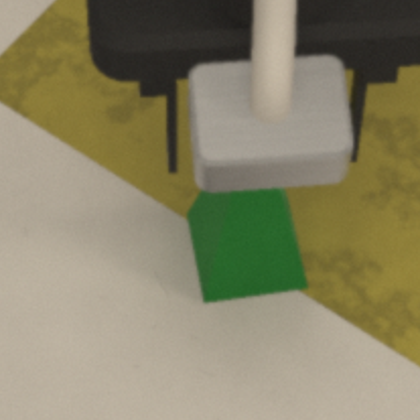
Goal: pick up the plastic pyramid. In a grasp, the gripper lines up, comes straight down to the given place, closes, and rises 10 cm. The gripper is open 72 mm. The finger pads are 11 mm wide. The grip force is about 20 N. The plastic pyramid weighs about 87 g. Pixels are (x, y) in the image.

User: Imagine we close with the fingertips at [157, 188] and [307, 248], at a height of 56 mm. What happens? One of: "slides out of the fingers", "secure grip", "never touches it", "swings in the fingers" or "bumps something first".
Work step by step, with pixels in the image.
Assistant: Way in: clear.
The fingers overlap it by 15 mm from their tips.
They meet a corner or a slope.
That's too steep for friction to hold.
Answer: slides out of the fingers
